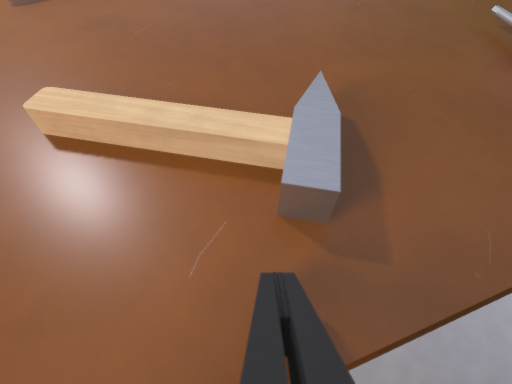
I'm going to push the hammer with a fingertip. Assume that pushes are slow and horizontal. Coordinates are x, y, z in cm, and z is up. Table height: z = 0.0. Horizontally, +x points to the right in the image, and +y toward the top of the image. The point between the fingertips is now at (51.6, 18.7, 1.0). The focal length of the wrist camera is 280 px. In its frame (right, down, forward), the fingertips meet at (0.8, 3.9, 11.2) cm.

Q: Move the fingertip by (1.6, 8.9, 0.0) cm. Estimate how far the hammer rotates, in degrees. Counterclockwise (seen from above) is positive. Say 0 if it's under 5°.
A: 0

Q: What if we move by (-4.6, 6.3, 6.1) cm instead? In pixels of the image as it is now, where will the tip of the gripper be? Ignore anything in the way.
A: (155, 58)

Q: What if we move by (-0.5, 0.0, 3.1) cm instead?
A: (268, 254)

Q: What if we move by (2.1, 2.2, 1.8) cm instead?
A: (331, 218)
